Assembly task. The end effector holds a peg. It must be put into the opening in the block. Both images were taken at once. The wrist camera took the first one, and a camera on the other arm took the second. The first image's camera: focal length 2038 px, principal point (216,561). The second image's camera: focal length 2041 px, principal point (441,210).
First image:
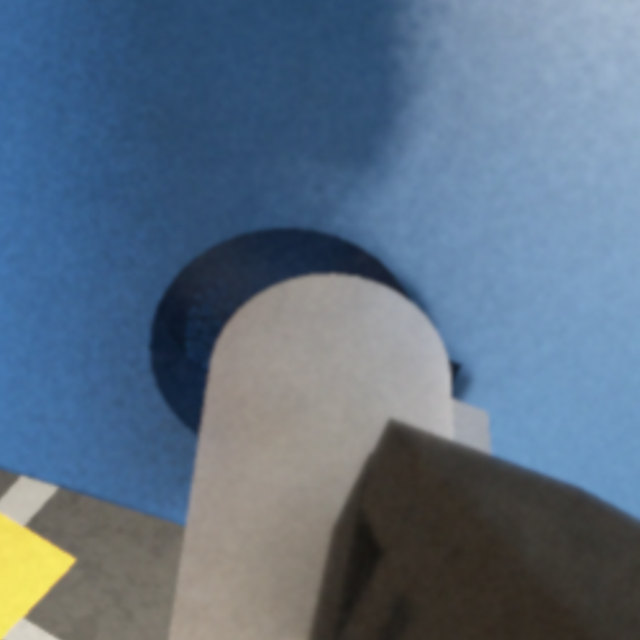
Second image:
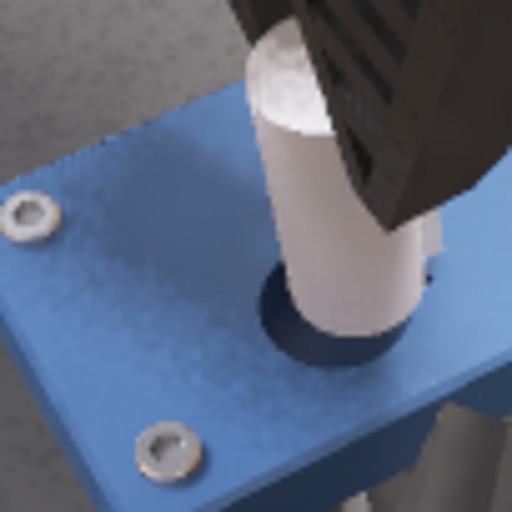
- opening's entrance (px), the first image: (284,349)
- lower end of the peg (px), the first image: (329,383)
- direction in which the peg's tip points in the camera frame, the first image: [0.07, -0.56, 0.82]
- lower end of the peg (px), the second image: (357,278)
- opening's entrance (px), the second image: (335,303)
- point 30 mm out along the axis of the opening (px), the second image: (323,60)
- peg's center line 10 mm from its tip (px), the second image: (345,207)
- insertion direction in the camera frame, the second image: [-0.01, 0.59, 0.81]
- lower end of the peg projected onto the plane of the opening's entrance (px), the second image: (358,291)
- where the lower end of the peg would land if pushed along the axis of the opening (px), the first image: (327,362)
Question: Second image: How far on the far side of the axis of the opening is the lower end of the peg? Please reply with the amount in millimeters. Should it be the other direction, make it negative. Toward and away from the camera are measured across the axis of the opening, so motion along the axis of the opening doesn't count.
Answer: 1.0
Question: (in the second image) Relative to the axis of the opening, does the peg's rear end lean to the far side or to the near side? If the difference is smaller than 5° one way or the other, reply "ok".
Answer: ok
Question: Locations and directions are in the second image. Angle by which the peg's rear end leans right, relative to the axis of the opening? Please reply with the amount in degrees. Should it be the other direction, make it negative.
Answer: -4.0
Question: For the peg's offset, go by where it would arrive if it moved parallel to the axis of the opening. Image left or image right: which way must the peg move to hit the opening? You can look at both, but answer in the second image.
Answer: Image left
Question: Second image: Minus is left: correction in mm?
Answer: -1.8 mm
